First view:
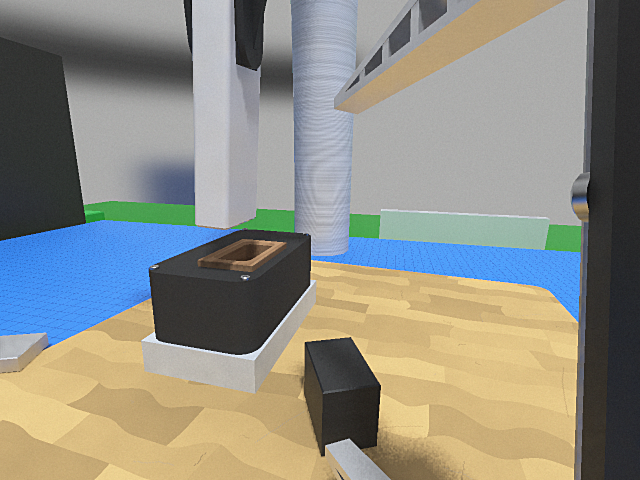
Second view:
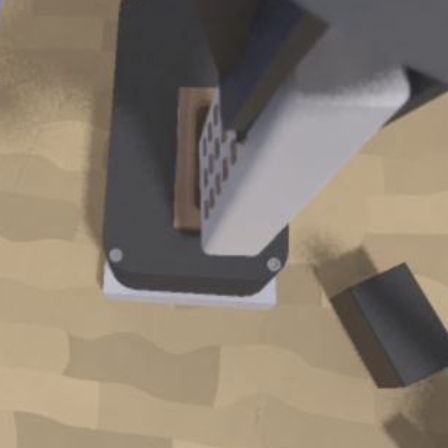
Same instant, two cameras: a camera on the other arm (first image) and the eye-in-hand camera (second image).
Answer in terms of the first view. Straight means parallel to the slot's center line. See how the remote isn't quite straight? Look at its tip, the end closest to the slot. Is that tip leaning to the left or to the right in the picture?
Left
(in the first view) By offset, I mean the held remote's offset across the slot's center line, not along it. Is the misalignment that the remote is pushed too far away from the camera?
No
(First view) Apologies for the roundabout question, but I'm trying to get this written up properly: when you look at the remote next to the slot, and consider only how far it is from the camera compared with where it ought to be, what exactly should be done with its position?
Move it farther from the camera
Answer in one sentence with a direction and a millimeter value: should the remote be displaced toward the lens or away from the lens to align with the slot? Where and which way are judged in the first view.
It should be displaced 19 mm away from the lens.
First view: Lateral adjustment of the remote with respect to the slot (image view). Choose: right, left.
Right
